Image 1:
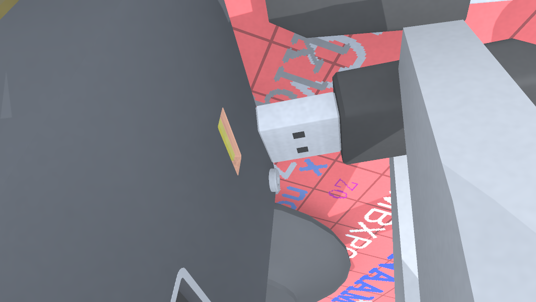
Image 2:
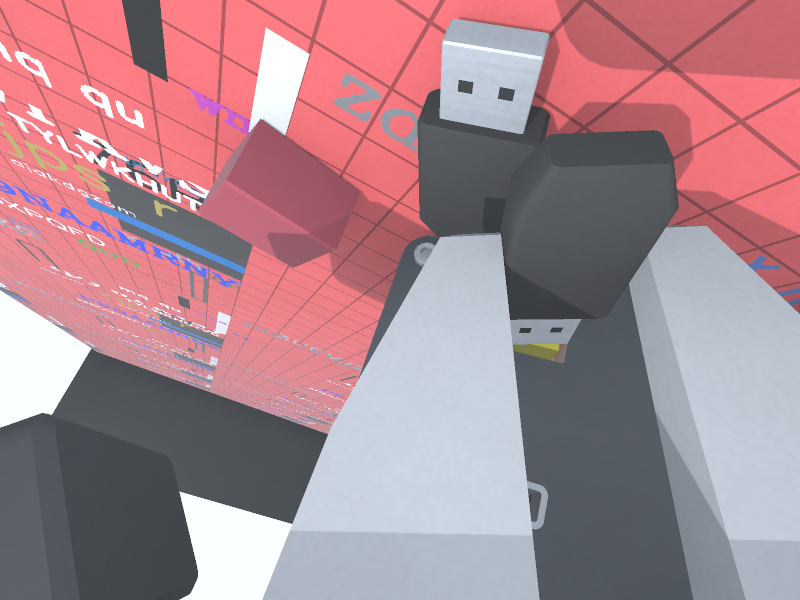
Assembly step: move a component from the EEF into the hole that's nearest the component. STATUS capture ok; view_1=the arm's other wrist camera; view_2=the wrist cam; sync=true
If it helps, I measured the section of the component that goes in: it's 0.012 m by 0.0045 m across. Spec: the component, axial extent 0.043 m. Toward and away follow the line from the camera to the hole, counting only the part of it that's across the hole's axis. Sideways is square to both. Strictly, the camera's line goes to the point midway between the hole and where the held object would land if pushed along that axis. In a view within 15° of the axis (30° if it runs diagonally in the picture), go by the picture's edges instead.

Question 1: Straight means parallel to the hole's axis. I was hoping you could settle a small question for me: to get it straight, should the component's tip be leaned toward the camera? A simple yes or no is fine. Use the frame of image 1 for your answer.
No

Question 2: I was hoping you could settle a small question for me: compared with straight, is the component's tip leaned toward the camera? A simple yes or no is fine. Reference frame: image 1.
Yes

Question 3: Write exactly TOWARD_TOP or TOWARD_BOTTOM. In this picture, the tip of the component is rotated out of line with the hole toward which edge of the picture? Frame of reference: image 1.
TOWARD_BOTTOM

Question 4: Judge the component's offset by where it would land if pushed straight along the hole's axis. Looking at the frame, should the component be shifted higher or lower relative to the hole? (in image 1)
Lower

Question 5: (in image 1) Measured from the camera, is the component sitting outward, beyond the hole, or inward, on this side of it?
Inward

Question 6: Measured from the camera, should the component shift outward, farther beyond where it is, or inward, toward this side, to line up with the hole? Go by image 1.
Outward
